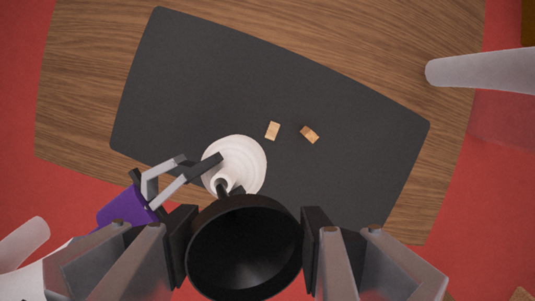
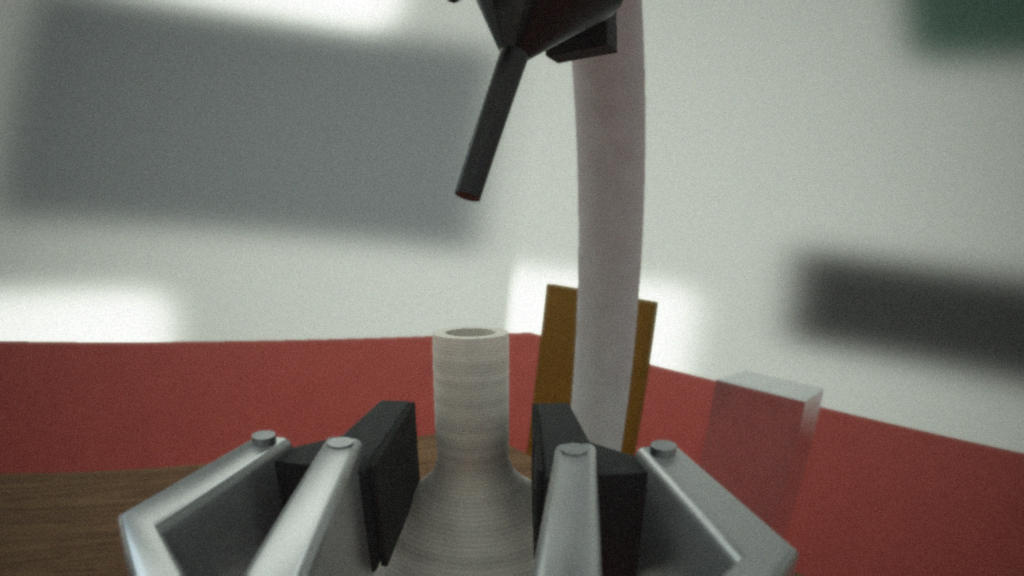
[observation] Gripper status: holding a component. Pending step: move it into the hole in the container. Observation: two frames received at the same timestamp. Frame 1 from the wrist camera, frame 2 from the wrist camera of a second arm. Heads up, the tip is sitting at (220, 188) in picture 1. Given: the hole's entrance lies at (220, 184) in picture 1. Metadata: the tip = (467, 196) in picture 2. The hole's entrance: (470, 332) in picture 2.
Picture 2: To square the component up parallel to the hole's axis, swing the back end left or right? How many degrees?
16° left

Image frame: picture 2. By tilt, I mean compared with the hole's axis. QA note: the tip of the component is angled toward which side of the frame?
Left

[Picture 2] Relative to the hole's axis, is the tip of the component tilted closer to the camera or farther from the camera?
Closer

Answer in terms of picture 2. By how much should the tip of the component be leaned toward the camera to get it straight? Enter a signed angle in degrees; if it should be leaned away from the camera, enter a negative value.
-11°

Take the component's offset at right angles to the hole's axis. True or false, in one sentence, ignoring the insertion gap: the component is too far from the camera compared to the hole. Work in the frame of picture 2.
True, it is too far from the camera.

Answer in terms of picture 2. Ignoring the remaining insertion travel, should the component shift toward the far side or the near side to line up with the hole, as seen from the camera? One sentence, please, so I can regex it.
It should shift toward the near side.
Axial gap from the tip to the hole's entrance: 29.8 mm
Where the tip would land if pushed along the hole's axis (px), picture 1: (228, 177)
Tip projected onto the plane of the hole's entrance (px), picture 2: (468, 326)
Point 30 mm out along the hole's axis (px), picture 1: (211, 196)
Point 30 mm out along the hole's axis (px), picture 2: (469, 191)
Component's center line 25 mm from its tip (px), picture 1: (226, 204)

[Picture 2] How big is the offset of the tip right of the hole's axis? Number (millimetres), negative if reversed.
-0.5
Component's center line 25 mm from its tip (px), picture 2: (497, 103)
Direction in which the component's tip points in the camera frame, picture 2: [-0.27, 0.96, -0.13]

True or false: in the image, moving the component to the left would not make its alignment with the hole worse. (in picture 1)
True

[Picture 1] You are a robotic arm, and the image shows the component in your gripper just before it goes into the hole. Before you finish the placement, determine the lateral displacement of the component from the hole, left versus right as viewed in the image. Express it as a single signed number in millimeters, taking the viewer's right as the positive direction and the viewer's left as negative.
+5.7 mm

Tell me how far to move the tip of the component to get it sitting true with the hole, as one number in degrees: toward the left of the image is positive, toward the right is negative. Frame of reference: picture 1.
-18°

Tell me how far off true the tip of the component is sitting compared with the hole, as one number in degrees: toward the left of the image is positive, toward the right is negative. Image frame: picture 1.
18°
